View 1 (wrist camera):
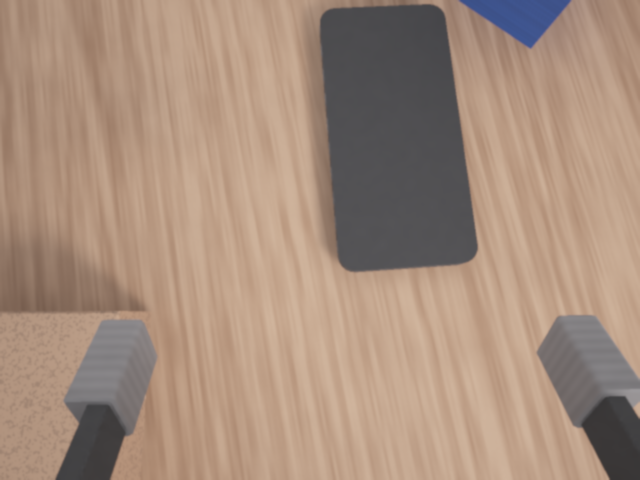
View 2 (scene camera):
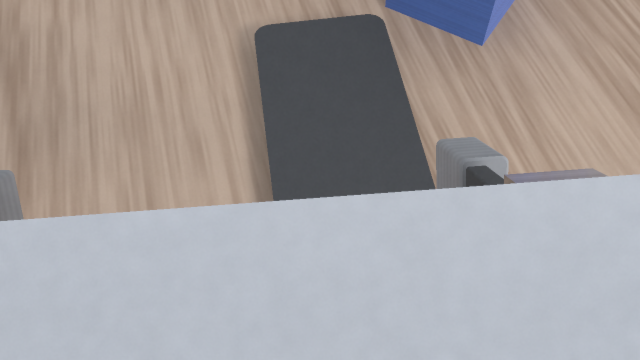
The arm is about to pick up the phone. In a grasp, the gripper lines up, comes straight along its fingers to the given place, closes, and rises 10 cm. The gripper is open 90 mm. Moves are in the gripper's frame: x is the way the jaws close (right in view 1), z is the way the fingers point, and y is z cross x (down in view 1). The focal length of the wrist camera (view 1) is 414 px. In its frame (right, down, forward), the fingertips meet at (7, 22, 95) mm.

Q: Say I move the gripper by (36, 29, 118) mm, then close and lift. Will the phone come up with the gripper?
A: Yes

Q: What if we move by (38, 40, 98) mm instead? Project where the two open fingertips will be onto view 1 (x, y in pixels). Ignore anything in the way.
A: (313, 219) and (501, 219)

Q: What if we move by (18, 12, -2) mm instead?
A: (236, 373) and (600, 368)

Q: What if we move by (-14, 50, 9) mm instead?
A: (154, 412) and (434, 407)
